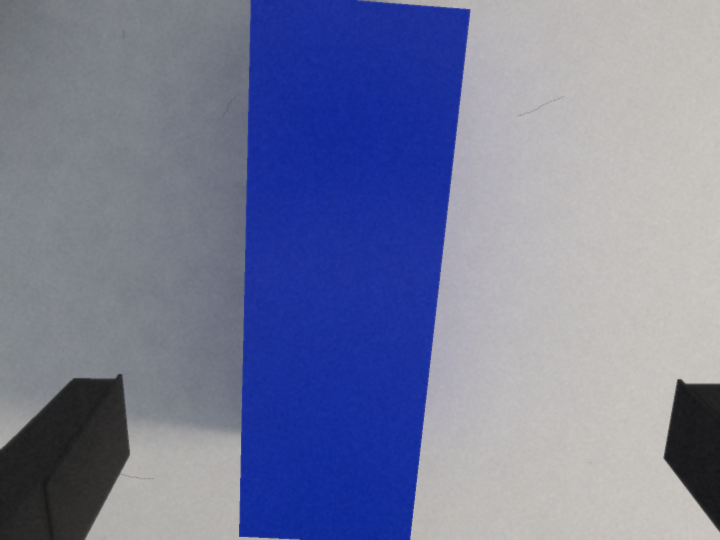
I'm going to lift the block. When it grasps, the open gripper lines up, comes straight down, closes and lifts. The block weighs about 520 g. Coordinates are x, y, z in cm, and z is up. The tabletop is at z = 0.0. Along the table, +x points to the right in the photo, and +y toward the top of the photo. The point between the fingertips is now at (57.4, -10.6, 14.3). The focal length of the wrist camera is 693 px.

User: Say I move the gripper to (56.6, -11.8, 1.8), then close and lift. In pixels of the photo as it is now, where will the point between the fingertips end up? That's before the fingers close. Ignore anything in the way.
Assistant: (352, 268)

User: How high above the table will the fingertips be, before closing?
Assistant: 1.8 cm

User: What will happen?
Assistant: It's held firmly, and lifts cleanly.

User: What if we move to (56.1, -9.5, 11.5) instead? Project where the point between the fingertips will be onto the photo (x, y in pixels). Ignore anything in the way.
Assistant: (330, 307)

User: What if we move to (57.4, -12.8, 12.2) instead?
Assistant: (391, 461)

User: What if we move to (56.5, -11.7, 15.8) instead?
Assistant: (352, 526)

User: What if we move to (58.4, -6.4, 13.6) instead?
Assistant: (463, 179)

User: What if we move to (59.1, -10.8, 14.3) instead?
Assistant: (499, 430)

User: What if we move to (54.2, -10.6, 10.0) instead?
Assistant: (254, 326)
